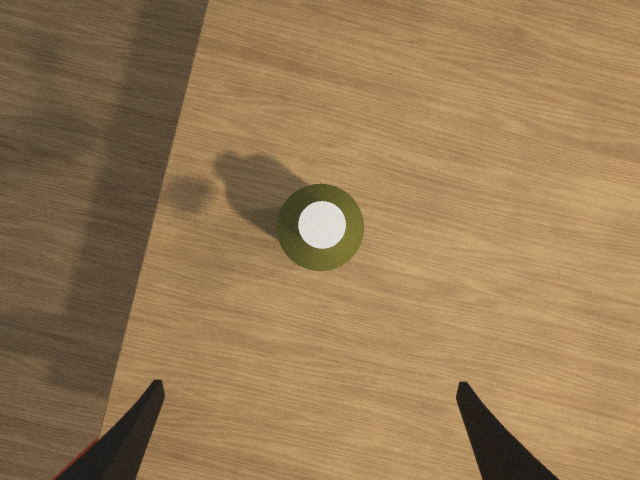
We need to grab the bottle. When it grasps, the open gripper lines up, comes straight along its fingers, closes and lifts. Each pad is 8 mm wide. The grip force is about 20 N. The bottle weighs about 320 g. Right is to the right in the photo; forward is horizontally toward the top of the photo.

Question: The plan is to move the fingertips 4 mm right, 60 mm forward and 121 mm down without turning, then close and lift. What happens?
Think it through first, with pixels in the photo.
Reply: Open fingertips: (243, 218) and (394, 220)
Their height above the table: 164 mm
Way in: clear.
The fingers overlap it by 19 mm from their tips.
Width at the pads: 27 mm
Once gripped, the pads press on it head-on.
Weight: about 320 g
Center of mass: (319, 229)
The pads can hold that.
Answer: It's held firmly, and lifts cleanly.

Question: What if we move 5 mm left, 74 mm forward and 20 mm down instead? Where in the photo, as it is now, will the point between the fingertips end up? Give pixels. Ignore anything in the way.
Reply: (297, 169)

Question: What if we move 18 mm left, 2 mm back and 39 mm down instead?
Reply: (269, 358)

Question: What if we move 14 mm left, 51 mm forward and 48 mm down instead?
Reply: (279, 233)
